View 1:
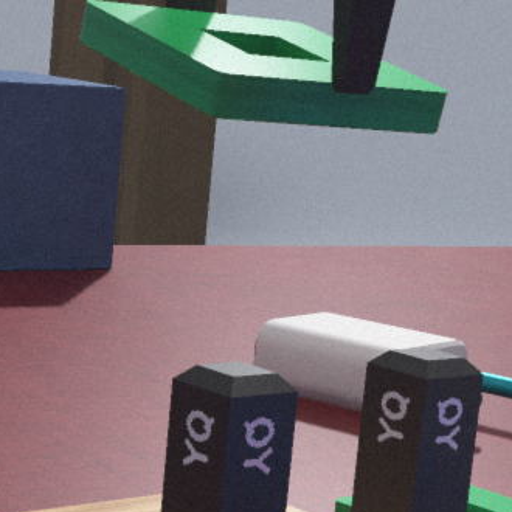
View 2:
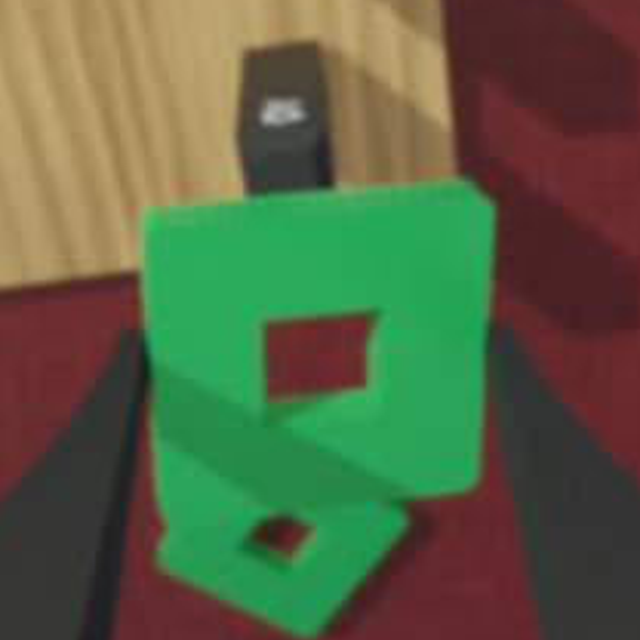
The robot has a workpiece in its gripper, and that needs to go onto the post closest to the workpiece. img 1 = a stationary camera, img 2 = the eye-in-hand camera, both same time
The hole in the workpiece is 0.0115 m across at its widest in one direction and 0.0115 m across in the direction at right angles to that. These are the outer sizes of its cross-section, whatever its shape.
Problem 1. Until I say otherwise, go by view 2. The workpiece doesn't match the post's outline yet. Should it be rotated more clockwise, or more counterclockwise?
It should be rotated more counterclockwise.
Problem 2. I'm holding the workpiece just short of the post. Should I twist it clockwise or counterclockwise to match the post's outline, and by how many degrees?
Counterclockwise, 8 degrees.
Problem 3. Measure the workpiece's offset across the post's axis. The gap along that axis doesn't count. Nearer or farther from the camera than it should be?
farther
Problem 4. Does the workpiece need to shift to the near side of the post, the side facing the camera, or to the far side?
near
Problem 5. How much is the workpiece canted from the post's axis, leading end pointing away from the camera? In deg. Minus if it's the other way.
1
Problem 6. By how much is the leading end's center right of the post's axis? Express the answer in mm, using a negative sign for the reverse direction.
2.3
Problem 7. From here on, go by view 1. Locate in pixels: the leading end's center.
(254, 87)
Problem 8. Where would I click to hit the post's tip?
(236, 368)
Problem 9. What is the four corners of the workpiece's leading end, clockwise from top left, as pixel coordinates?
(74, 40), (291, 61), (442, 135), (209, 118)
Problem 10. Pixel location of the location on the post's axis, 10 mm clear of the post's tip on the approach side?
(244, 287)
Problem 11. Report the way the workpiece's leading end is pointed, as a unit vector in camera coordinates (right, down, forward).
[-0.20, 0.92, 0.35]
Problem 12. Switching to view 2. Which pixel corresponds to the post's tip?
(287, 179)
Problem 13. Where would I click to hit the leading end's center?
(312, 344)
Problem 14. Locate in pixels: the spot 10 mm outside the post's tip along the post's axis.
(287, 214)
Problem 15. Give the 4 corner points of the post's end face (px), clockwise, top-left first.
(253, 156), (312, 148), (320, 202), (262, 210)
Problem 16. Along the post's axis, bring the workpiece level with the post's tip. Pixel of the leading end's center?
(307, 201)
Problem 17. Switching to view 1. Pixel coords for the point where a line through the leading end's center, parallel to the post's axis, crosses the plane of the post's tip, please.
(227, 373)
